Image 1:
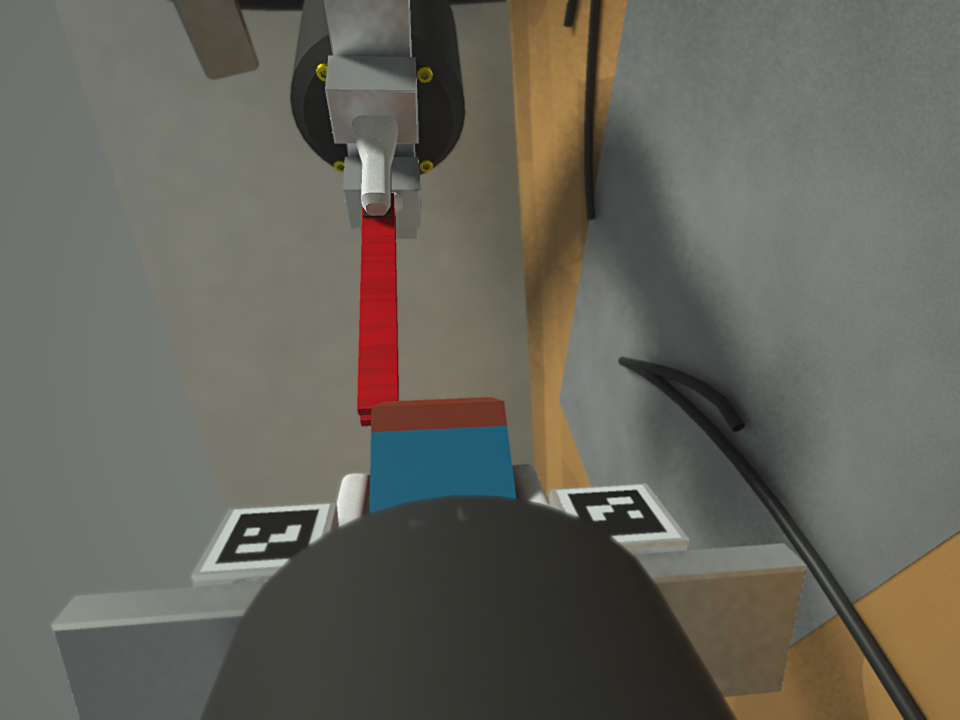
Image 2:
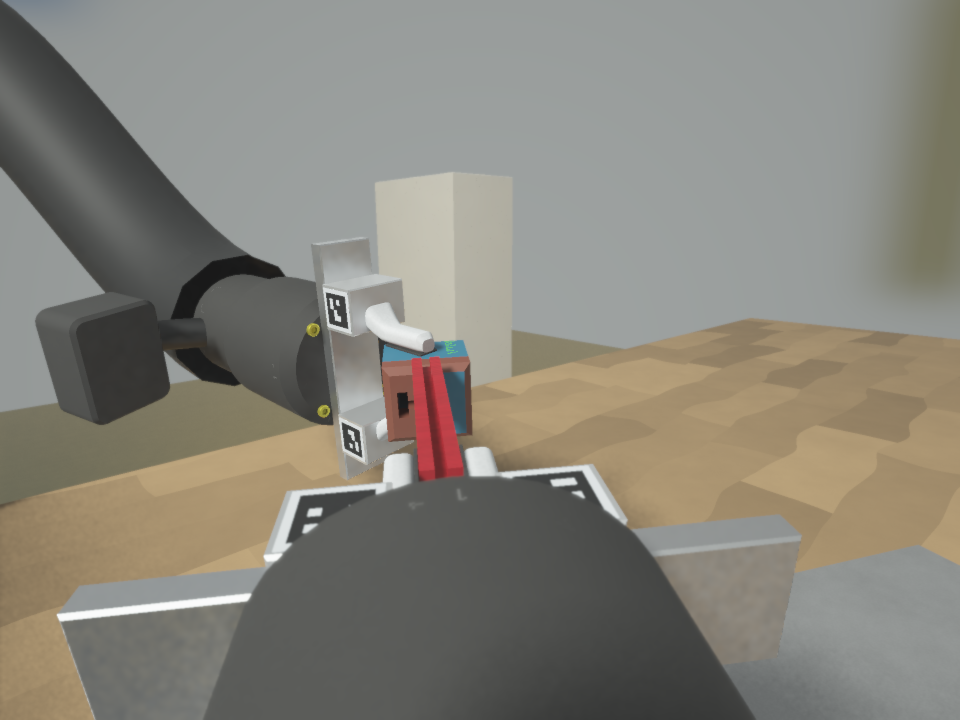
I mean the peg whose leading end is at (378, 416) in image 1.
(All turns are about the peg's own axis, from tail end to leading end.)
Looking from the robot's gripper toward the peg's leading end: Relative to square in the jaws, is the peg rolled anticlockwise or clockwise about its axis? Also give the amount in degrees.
0°
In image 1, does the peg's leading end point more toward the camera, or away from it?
Toward
